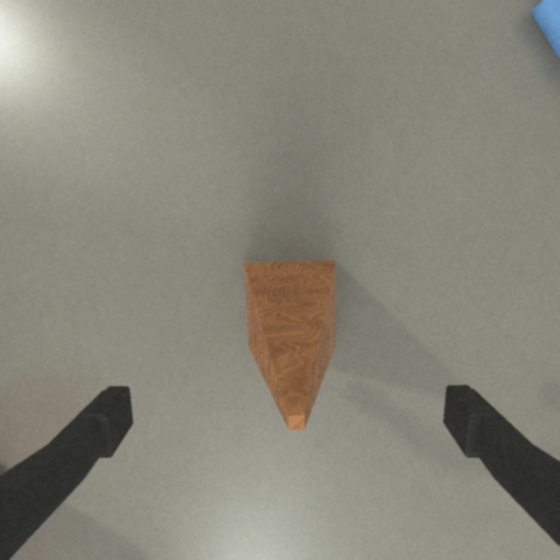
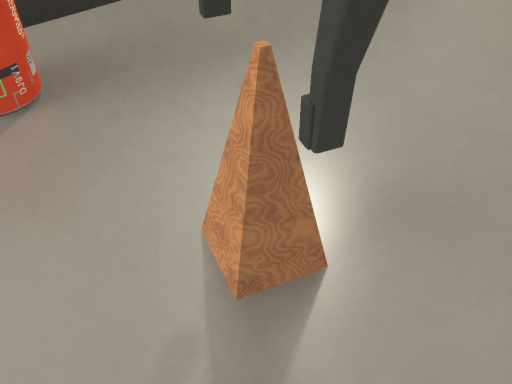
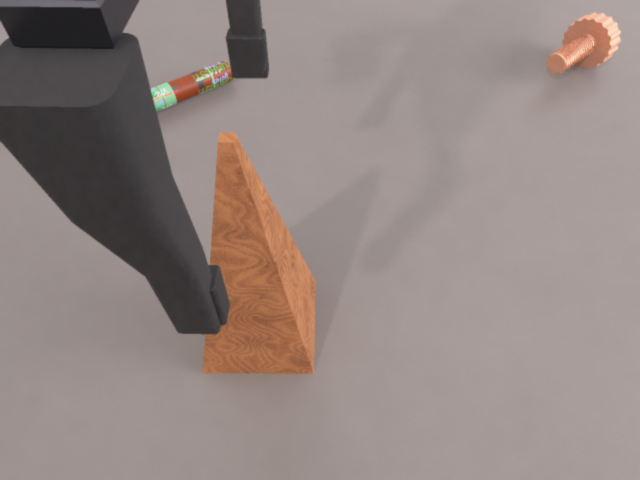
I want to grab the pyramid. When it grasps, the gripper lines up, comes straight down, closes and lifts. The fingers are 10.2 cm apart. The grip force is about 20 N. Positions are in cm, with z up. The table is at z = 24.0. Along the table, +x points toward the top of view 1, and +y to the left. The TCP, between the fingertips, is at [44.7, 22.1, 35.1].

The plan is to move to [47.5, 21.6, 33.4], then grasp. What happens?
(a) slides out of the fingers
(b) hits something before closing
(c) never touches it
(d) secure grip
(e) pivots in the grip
c

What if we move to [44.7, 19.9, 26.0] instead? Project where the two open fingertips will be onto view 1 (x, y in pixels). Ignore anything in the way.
[232, 317] and [418, 316]

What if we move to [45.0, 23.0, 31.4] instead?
[142, 351] and [387, 350]

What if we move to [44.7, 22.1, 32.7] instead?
[155, 372] and [419, 370]

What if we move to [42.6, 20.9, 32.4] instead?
[191, 417] and [443, 416]

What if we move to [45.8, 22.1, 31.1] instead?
[165, 332] and [408, 330]

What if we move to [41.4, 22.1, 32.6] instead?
[161, 445] and [411, 445]

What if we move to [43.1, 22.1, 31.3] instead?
[168, 392] and [405, 391]
